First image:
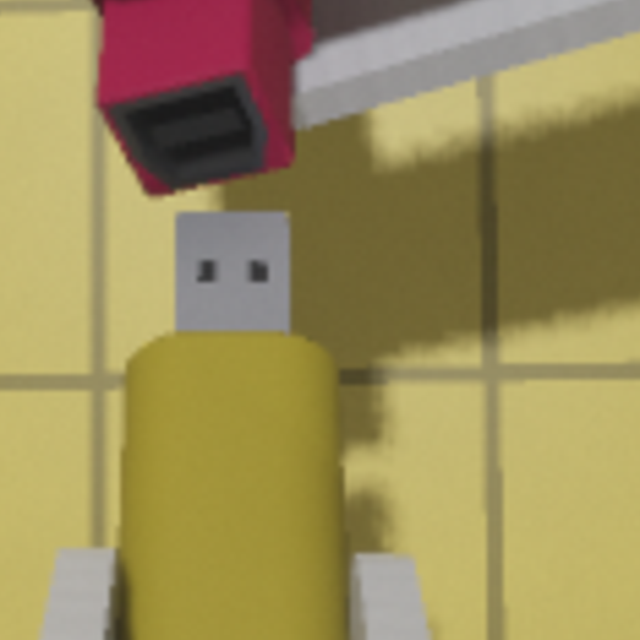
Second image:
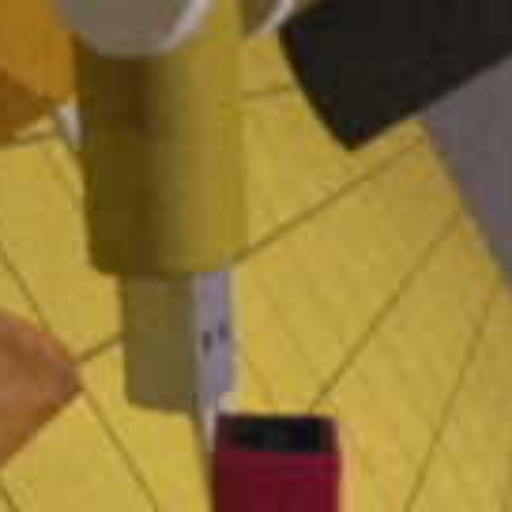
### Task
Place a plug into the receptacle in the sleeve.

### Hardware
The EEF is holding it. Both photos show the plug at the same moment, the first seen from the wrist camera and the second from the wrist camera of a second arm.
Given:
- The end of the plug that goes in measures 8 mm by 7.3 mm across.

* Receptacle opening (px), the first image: (196,136)
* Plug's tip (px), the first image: (231,241)
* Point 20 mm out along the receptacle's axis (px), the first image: (188,352)
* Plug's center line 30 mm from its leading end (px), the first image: (232,599)
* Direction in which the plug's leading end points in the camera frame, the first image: [0.00, -0.82, 0.57]
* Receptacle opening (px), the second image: (276,434)
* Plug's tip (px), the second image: (179,399)
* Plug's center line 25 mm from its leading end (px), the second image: (160,97)
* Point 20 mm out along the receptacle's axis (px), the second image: (283,200)
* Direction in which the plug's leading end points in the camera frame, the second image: [0.03, 0.94, 0.34]
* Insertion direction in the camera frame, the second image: [-0.03, 0.94, 0.34]
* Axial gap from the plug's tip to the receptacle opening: 2.8 mm
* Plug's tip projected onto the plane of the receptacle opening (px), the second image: (178,430)
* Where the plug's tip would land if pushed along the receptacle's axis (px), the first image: (231,213)
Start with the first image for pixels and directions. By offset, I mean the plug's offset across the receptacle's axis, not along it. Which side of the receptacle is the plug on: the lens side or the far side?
the far side
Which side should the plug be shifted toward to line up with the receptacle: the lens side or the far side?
the lens side
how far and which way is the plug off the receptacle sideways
2.7 mm right
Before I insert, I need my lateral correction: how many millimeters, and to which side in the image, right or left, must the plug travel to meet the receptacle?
2.7 mm, left
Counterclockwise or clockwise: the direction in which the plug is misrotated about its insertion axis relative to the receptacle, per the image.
clockwise
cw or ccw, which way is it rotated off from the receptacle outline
cw
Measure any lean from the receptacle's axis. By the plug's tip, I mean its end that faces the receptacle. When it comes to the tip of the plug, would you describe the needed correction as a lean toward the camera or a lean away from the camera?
Away
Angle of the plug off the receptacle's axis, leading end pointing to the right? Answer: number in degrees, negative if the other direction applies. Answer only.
-1
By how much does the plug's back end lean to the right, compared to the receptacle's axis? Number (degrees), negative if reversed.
1
